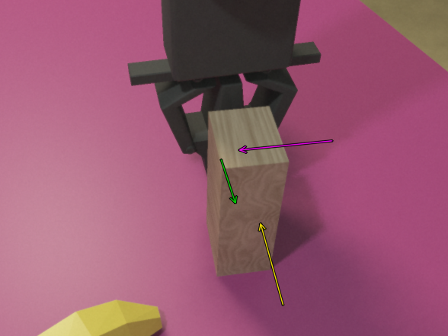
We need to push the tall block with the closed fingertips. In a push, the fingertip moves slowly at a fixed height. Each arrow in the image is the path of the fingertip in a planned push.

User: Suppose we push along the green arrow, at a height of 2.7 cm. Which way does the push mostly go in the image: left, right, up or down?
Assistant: down

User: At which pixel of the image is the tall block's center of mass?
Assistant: [241, 196]

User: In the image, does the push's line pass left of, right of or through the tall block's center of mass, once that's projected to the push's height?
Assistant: Through it

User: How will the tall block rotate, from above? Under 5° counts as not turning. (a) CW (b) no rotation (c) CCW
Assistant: b
